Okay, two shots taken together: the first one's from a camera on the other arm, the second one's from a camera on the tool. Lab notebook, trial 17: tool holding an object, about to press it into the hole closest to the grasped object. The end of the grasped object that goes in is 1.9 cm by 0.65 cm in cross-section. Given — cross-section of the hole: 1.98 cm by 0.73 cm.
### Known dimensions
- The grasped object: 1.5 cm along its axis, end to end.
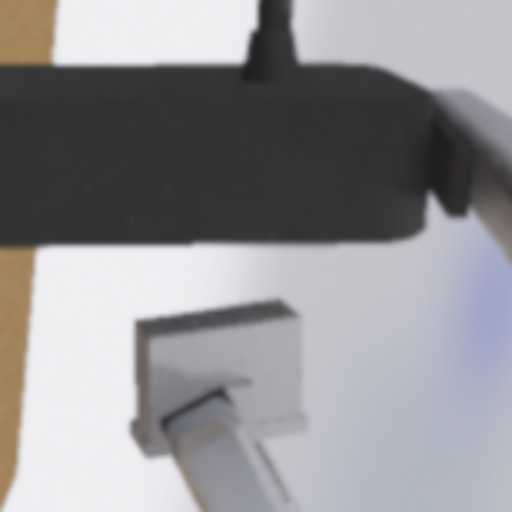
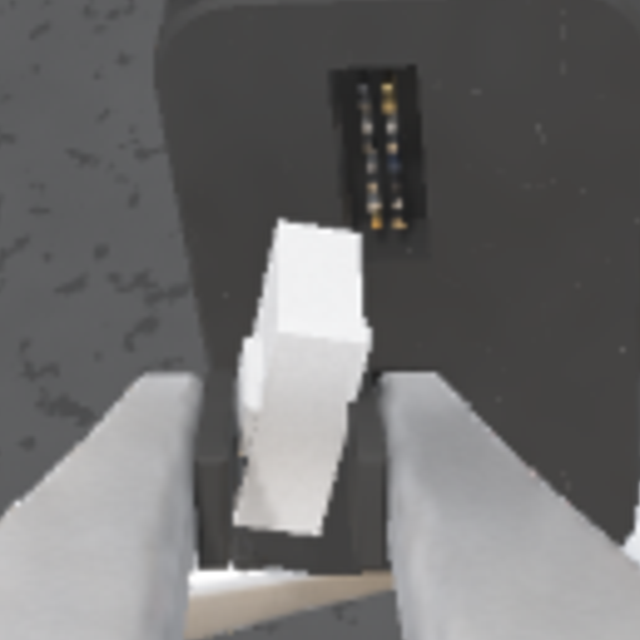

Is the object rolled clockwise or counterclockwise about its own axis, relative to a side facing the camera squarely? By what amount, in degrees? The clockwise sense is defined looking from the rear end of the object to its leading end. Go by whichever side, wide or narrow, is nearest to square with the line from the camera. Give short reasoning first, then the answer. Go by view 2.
Across its leading end, its midline runs from (258, 311) to (335, 322)
Square to the camera, that would run from (257, 317) to (336, 316)
So it's rolled about 11° clockwise
Answer: Clockwise, 11°
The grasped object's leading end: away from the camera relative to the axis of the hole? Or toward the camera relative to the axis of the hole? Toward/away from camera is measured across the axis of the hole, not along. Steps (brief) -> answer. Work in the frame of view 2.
View 2: leading end at (296, 316), hole at (381, 168)
View 1: leading end at (217, 316), hole at (269, 212)
Let g be the gap along the axis, d the offset away from view 2's camera, and s the offset to the right in view 2
s ≈ -6.0 mm
In view 2 it looks 12.5 mm out along the axis: 0.59 g + 0.81 d + 0.03 s = 12.5
In view 1 it looks 12.2 mm out along the axis: 0.98 g + 0.06 d - 0.2 s = 12.2
Solving: g = 10.7 mm, d = 7.8 mm
Answer: Away
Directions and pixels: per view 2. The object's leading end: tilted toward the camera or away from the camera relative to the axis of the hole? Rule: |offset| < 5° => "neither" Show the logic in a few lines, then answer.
If it were straight, the object would be seen about 41° from end-on
It's seen about 39° from end-on
Its rear end leans 41 - 39 = 2° toward the camera, so its leading end points away from the camera
Answer: neither
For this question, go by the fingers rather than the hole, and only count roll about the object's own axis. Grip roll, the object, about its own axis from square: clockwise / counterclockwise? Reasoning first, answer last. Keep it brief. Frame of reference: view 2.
Across its leading end, its midline runs from (258, 311) to (335, 322)
Square in the fingers, that would run from (257, 317) to (336, 316)
So it's rolled about 11° clockwise
Answer: Clockwise
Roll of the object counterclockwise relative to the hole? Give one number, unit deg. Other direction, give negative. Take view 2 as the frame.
-16
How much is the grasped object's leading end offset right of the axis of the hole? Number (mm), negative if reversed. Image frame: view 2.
-6.0
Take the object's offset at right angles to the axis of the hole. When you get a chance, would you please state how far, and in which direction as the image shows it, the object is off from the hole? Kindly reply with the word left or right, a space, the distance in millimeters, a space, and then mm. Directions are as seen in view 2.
left 6.0 mm
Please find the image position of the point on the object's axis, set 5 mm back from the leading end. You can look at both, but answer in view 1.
(218, 356)
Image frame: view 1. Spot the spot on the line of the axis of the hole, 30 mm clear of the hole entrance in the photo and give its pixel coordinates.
(266, 446)
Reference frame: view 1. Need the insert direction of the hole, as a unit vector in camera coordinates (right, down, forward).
[0.00, -0.98, -0.18]
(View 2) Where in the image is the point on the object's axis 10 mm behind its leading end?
(298, 396)
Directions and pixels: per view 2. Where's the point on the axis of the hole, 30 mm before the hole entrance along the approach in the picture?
(366, 413)
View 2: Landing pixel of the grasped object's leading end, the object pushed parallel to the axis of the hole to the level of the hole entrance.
(305, 235)
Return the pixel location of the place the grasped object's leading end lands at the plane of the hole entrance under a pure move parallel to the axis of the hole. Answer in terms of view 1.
(218, 225)
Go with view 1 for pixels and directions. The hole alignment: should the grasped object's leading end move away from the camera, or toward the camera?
Away
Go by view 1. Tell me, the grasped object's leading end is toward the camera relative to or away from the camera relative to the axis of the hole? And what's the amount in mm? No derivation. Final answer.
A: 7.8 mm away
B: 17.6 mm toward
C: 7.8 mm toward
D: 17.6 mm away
C
